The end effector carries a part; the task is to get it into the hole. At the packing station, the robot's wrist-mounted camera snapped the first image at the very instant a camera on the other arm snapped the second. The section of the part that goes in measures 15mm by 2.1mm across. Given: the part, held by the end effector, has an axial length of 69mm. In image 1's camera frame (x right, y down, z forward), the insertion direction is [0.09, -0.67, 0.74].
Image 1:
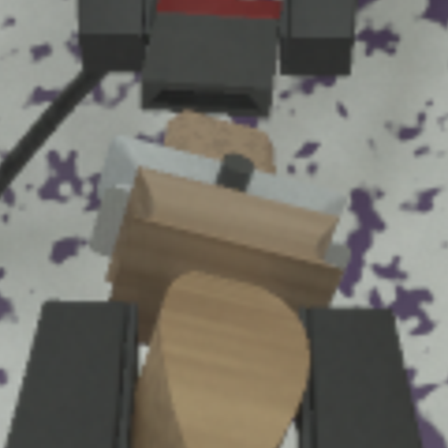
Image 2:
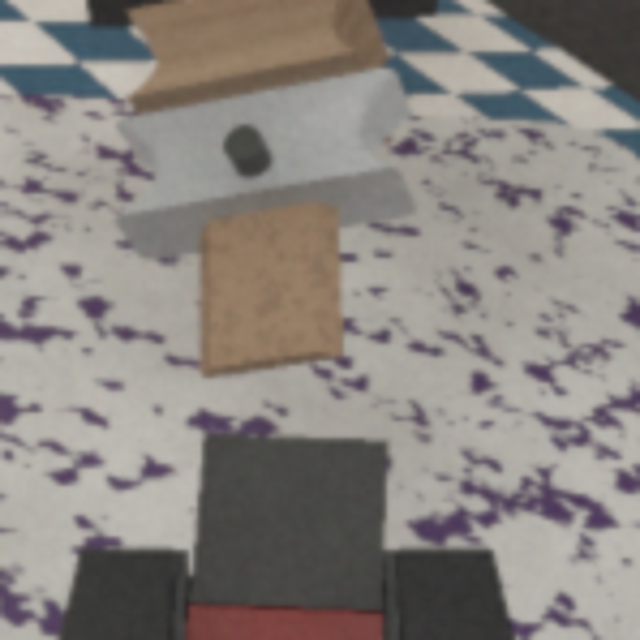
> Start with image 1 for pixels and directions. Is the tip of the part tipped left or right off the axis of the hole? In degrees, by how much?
Left, 4°

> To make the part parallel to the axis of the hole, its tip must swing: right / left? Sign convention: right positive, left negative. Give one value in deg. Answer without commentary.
4

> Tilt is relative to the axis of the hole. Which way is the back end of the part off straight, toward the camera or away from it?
Toward the camera, by 5°.

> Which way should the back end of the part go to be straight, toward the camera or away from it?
Away from the camera, by 5°.

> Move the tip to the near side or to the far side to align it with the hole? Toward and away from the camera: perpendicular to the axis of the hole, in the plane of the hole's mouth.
Far side

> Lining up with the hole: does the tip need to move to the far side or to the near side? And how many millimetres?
Far side, 1.9 mm

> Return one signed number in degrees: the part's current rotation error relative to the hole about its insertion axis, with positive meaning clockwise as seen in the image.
15

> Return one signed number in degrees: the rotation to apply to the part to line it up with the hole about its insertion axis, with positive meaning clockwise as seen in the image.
-15
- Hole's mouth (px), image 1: x=205, y=99
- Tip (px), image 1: x=223, y=127
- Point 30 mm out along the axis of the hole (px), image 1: x=182, y=234
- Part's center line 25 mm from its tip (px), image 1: x=220, y=232
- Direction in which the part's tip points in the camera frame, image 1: [0.01, -0.62, 0.79]
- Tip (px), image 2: x=268, y=364
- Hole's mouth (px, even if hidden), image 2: x=296, y=448
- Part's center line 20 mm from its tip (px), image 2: x=264, y=190
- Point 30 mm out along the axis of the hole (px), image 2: x=311, y=196
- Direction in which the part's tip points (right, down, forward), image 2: [0.02, 0.94, -0.34]
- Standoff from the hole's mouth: 8.5 mm
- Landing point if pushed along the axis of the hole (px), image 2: x=263, y=439
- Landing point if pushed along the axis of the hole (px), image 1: x=228, y=91
